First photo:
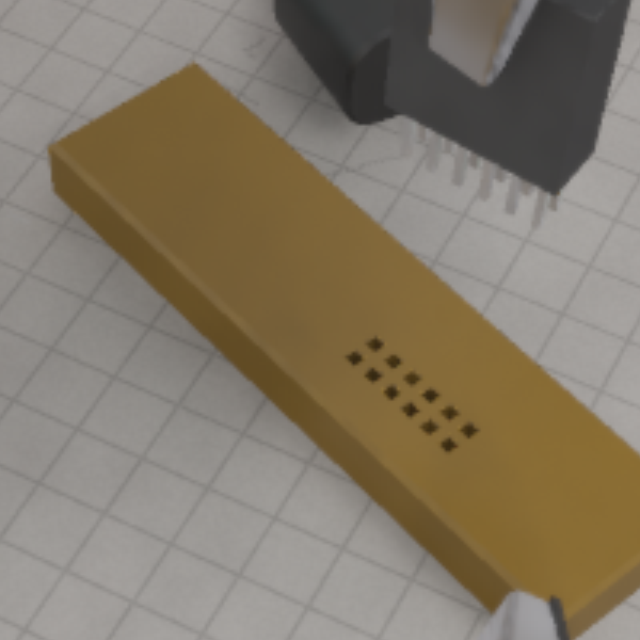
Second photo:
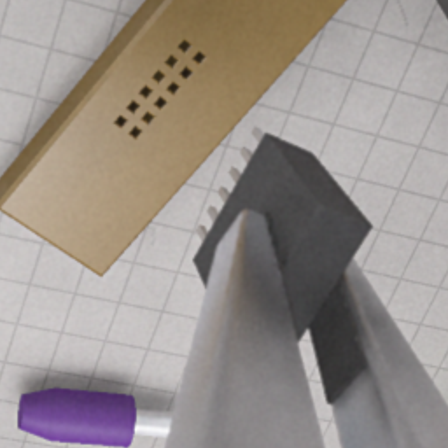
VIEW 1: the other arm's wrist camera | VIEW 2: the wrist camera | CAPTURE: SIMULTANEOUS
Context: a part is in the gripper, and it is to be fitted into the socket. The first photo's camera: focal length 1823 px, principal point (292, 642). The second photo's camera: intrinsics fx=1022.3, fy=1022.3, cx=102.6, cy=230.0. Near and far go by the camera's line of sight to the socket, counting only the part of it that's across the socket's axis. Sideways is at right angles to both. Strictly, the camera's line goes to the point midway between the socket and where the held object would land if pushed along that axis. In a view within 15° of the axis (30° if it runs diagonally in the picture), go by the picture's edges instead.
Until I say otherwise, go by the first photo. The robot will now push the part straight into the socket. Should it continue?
Not yet. Twist the part 14° clockwise, as seen from its tail end. Move the part 4 mm left and 6 mm toward the camera. Then push it straight in.

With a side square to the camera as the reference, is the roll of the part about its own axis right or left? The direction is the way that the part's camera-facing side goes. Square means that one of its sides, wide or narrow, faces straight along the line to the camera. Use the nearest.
Left
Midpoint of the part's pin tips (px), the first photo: (479, 180)
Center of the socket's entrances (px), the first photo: (411, 392)
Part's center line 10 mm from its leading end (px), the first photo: (490, 114)
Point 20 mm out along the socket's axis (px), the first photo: (426, 288)
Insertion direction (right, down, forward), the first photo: [-0.03, 0.49, 0.87]
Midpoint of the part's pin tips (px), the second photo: (237, 184)
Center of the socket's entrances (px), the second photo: (159, 90)
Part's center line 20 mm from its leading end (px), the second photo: (275, 245)
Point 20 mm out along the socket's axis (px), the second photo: (183, 131)
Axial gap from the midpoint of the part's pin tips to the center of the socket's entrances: 33 mm
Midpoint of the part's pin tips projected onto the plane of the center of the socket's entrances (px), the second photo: (191, 109)
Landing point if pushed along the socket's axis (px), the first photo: (448, 361)
